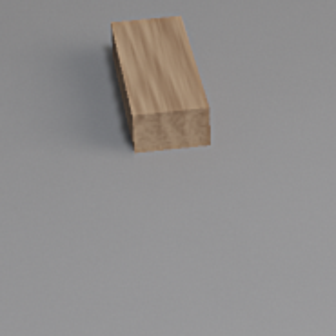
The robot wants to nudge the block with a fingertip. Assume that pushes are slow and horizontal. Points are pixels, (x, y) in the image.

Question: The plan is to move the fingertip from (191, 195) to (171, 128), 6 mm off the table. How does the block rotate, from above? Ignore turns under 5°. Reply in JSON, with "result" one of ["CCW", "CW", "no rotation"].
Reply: {"result": "no rotation"}

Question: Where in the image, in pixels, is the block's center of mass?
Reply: (158, 81)

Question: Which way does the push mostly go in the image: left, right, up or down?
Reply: up
